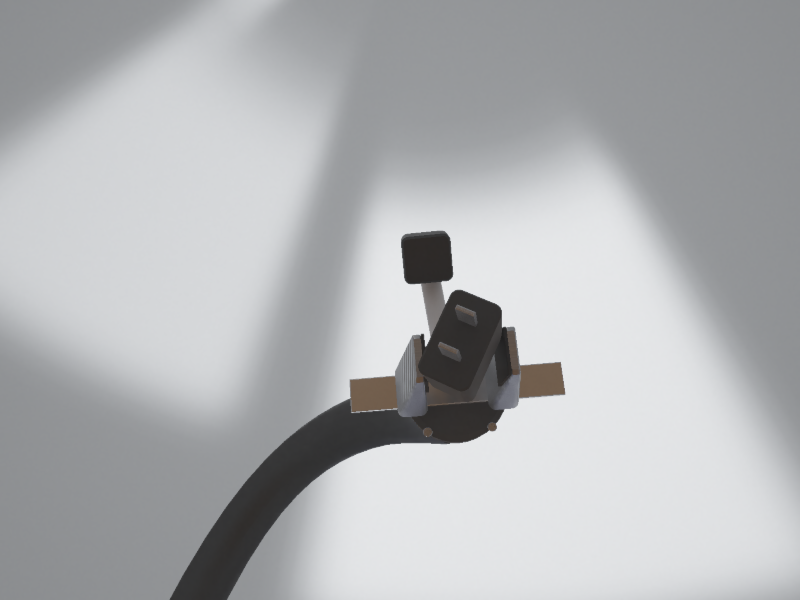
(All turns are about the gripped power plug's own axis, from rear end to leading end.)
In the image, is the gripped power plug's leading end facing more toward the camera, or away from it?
toward

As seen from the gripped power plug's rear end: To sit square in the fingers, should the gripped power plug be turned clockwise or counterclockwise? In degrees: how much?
clockwise, 30°
